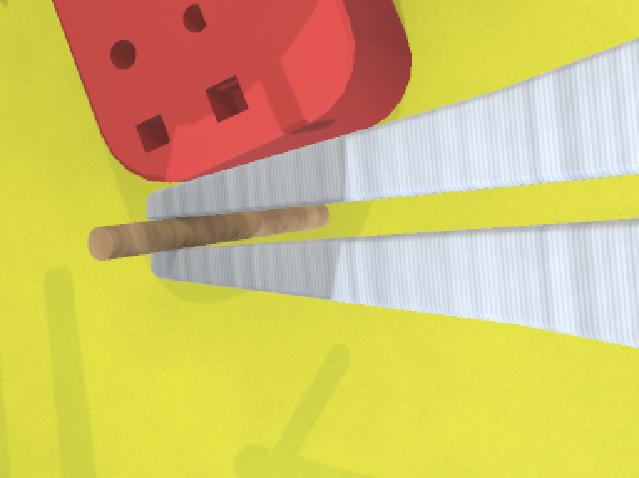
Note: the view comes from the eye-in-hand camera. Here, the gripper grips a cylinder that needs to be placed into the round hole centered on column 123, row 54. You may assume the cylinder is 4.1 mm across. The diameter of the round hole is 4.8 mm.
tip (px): [317, 214]
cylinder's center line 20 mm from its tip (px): [240, 225]
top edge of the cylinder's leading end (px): [317, 201]
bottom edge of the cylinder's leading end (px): [317, 228]
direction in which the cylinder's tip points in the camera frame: [0.57, -0.05, 0.82]
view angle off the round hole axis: 28 deg
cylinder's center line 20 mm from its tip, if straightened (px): [268, 221]
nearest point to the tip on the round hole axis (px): [112, 53]
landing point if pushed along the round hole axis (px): [325, 213]

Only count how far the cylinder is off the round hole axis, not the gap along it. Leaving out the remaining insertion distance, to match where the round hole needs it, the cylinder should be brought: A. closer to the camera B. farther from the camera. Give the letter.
B

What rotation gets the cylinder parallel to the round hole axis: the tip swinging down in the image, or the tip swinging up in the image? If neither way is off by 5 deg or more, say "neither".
neither

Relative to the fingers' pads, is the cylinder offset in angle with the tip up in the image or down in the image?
up

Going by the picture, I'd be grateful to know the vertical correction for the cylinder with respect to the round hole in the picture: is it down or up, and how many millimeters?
Up, 24 mm

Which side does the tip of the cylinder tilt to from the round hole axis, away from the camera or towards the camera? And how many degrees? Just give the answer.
13 deg towards

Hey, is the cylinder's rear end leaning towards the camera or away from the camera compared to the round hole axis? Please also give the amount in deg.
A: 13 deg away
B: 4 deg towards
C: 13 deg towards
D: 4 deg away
A
